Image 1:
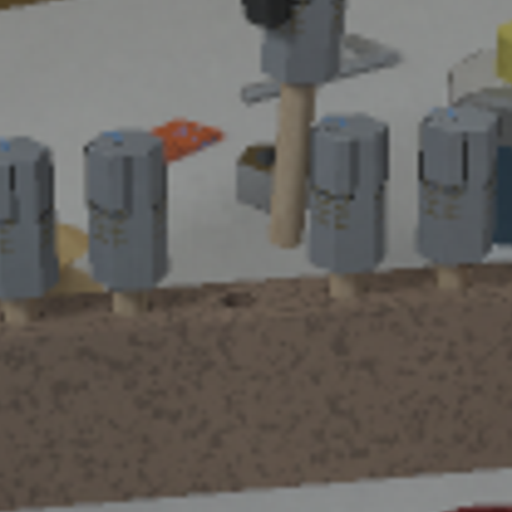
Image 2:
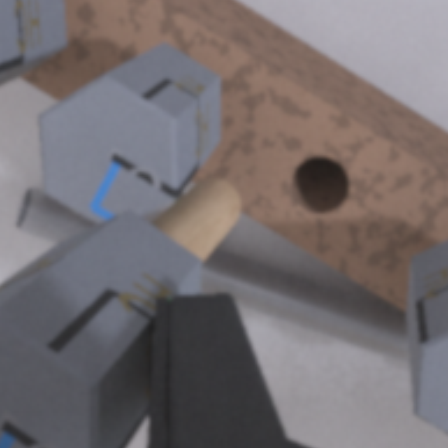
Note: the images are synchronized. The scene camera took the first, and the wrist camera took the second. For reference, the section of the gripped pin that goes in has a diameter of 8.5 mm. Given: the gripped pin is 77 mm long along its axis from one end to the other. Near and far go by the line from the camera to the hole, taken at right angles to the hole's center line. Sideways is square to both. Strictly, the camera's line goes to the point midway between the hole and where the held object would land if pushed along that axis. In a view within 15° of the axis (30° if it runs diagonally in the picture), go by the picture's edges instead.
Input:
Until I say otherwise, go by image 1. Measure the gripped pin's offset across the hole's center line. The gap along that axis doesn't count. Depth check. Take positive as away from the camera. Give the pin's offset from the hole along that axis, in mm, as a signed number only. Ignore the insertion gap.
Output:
+10.6
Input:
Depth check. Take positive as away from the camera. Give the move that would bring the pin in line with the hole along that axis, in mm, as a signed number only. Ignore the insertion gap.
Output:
-10.6
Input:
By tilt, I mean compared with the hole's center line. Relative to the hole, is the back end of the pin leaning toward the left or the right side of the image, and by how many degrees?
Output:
Toward the right side, 4 degrees
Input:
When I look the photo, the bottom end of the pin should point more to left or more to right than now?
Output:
right
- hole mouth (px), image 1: (239, 299)
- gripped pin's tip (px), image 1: (285, 241)
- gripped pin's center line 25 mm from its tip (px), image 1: (293, 144)
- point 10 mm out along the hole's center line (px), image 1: (239, 261)
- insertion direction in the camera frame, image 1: [0.03, 0.87, 0.49]
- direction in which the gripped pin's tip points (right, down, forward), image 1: [-0.05, 0.87, 0.49]
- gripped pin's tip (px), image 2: (213, 205)
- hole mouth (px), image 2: (319, 185)
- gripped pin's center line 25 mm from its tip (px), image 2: (170, 249)
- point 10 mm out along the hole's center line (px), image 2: (315, 202)
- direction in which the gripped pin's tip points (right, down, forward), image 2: [0.21, -0.35, 0.91]
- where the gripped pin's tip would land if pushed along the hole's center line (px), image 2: (223, 188)
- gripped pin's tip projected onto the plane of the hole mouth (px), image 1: (285, 280)
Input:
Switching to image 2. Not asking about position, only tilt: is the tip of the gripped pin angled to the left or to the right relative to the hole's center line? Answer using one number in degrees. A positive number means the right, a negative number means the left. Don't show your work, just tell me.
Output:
4
